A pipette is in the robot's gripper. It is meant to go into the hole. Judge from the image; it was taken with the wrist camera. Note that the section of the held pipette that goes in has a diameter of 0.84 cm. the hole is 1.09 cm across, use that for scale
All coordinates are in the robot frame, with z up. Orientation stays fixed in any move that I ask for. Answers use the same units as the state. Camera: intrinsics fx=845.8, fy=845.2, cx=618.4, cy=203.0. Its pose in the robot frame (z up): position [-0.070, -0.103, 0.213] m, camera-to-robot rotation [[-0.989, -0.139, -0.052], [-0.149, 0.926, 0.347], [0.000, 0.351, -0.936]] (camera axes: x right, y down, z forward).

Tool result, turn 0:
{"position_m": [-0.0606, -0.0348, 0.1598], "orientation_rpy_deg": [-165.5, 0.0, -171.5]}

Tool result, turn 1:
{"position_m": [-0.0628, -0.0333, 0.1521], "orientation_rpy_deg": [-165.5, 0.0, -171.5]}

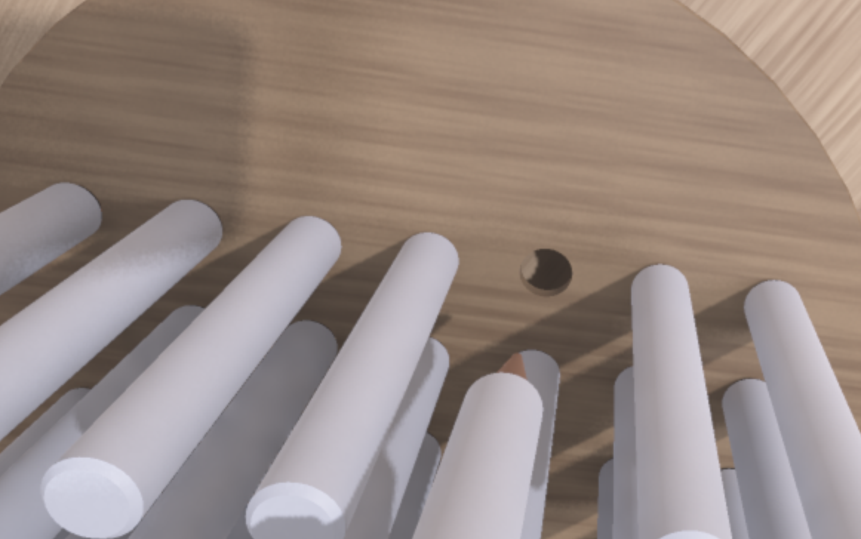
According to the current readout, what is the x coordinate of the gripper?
-0.0628 m
